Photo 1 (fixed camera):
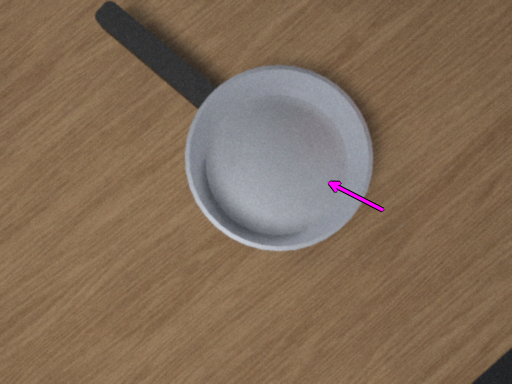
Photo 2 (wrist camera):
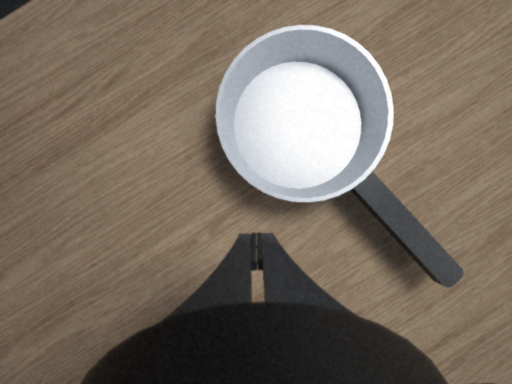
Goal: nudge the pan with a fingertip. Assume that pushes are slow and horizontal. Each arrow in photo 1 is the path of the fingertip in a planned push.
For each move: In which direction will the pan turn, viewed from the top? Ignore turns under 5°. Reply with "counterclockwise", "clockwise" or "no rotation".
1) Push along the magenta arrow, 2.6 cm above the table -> no rotation
